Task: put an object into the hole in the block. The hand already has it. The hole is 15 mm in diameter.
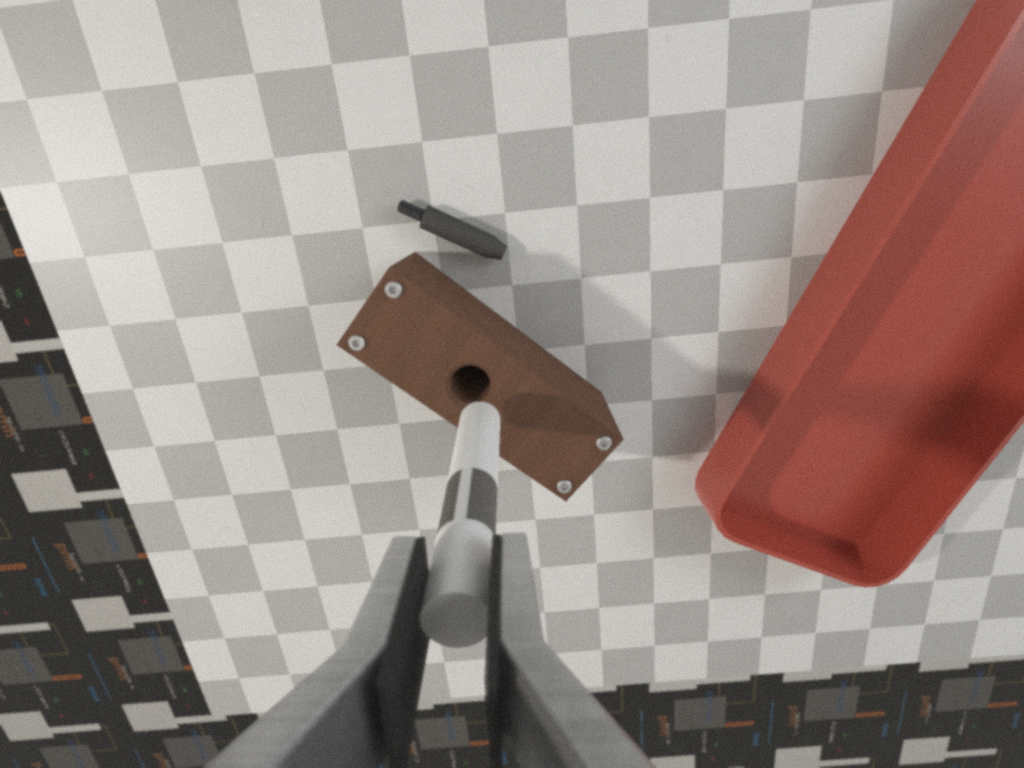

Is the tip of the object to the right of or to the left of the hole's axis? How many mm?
Right, 5.6 mm

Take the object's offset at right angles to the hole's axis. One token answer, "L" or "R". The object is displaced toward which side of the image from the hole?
R

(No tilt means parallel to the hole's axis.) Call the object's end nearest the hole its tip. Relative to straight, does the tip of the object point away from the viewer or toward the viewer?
toward

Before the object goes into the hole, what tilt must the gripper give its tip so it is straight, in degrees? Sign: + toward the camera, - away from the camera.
-2°

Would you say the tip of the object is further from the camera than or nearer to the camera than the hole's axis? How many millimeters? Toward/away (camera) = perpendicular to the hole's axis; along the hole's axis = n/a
Further, 7.5 mm

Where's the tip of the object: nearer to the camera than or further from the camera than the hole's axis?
Further
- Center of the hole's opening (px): (470, 385)
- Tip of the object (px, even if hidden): (480, 418)
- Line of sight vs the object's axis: 25°
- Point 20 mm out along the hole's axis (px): (465, 406)
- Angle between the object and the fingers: 2°
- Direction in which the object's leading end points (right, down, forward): [-0.01, -0.37, 0.93]
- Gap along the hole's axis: 10.8 mm
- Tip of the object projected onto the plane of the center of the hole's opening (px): (481, 407)
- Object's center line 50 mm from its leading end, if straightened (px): (470, 495)
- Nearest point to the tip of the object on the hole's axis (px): (467, 396)
